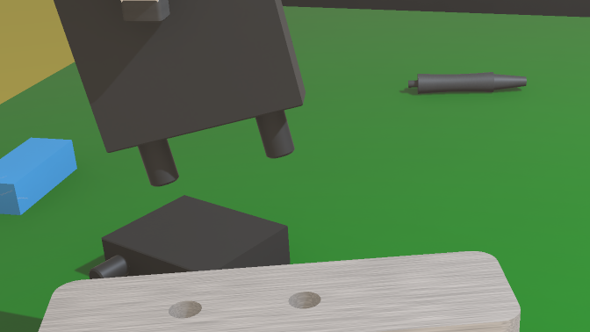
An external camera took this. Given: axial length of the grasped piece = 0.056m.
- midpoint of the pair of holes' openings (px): (245, 304)
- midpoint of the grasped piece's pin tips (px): (223, 168)
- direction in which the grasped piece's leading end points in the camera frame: [0.23, 0.91, 0.33]
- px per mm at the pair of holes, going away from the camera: 1.9
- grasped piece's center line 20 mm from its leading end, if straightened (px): (215, 96)
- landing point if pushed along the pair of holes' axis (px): (234, 278)
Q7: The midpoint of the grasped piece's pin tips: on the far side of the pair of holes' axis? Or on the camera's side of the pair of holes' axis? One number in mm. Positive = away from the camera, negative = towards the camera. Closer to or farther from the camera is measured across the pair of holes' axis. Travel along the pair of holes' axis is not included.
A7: 15.2
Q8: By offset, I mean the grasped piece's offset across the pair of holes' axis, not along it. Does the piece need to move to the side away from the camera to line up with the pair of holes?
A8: No
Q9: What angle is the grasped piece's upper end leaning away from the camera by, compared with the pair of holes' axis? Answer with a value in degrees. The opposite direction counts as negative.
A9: 10
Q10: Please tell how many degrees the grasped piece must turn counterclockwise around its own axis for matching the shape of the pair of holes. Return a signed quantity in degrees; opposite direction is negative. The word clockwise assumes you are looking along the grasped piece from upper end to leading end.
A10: 4
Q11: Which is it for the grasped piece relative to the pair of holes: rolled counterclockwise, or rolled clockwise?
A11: clockwise
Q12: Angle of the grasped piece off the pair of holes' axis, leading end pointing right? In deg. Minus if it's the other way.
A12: 11
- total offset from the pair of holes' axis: 15.3 mm
